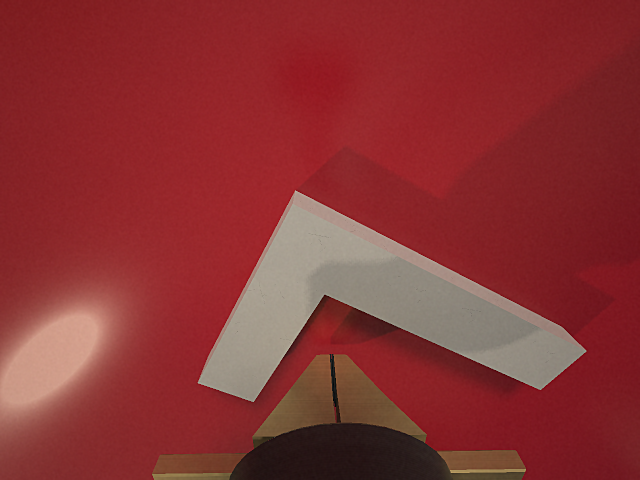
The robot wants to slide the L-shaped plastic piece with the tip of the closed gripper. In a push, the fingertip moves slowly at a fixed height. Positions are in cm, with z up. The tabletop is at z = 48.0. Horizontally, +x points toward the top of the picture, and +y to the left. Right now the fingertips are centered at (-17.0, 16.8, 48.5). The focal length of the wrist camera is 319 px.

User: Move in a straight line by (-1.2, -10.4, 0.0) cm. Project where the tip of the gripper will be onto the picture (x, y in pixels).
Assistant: (561, 374)

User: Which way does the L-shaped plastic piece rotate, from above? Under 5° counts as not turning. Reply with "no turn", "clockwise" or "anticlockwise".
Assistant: no turn

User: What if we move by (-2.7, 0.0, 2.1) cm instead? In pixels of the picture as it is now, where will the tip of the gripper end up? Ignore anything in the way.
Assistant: (332, 446)
